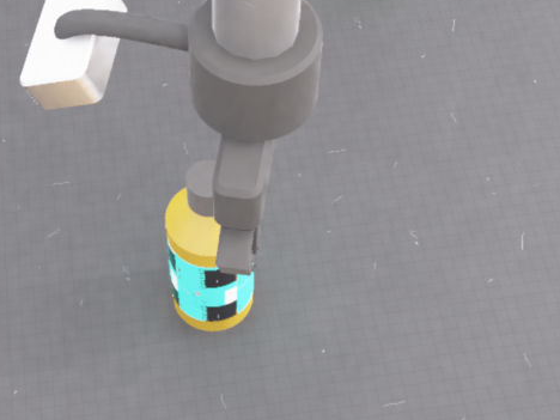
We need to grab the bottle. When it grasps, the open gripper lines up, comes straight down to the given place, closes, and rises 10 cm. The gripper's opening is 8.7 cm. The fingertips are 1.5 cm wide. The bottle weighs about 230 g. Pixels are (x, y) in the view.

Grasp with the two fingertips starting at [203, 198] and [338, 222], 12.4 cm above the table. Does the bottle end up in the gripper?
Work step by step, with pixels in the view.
Way in: a finger hits the bottle at [199, 184].
Answer: No.
